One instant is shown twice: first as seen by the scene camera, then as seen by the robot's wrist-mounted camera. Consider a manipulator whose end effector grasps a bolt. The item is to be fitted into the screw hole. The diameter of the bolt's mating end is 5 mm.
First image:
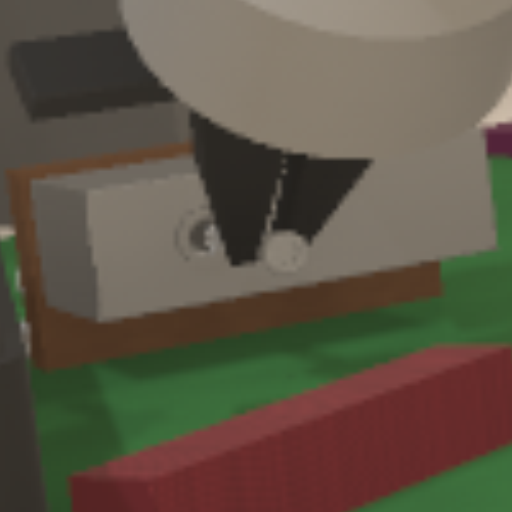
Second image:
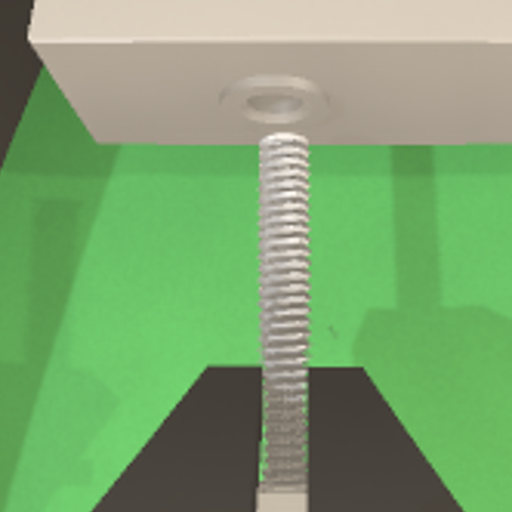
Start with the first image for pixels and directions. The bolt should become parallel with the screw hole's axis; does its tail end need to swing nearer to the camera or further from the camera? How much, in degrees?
Nearer, 1°
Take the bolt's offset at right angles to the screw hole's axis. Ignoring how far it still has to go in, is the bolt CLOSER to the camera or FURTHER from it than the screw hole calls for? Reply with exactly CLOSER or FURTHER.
FURTHER
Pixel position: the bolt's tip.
(216, 236)
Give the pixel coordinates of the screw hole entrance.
(205, 237)
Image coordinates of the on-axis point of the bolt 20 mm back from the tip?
(255, 245)
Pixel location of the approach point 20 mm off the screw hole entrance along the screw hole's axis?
(242, 245)
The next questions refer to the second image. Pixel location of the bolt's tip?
(284, 141)
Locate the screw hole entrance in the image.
(274, 109)
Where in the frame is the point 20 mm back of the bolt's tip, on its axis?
(284, 351)
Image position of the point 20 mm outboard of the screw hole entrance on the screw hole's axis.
(271, 313)
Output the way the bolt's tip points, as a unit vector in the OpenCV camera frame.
[-0.01, -0.90, 0.43]
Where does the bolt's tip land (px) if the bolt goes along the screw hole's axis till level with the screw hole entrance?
(284, 108)
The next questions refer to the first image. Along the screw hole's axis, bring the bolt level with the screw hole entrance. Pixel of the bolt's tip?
(210, 235)
